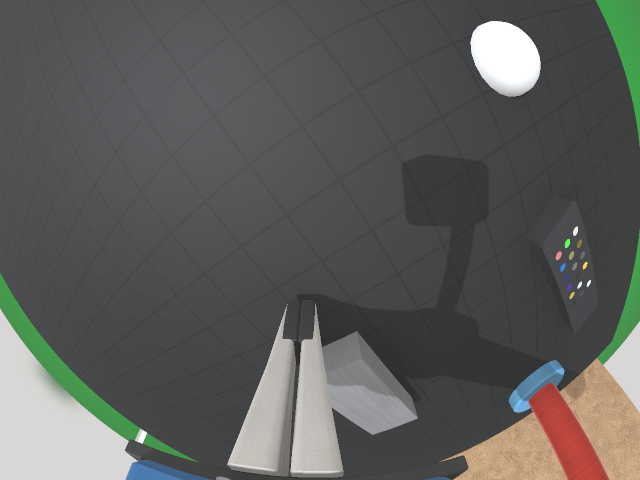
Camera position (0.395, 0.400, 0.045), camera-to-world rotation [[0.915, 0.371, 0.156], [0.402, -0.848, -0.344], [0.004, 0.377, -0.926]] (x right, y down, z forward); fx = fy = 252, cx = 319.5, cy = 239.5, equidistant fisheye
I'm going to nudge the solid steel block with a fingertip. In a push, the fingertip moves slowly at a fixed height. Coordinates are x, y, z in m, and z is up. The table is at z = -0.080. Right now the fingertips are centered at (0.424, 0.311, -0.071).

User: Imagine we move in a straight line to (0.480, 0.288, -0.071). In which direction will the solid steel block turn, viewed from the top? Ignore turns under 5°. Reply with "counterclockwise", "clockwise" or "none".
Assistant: clockwise

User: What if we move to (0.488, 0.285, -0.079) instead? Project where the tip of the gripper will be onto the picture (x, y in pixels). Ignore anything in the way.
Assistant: (371, 356)

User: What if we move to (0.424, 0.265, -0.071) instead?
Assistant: (277, 358)

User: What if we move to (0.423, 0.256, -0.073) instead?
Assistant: (274, 363)

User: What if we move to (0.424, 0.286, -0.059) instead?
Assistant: (286, 352)

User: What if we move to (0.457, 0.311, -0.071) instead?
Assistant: (352, 328)
